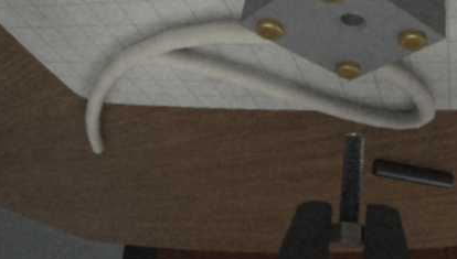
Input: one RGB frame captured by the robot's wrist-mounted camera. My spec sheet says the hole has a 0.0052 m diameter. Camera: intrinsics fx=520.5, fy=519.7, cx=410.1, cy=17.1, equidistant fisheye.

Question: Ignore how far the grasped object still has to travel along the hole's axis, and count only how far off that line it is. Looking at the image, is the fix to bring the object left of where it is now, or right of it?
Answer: The fix is to bring it left.
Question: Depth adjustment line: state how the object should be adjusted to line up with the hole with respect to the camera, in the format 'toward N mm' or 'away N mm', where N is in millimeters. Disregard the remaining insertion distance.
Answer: toward 2 mm
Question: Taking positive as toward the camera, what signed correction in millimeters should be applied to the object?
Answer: +2 mm
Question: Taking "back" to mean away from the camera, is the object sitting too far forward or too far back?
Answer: too far back
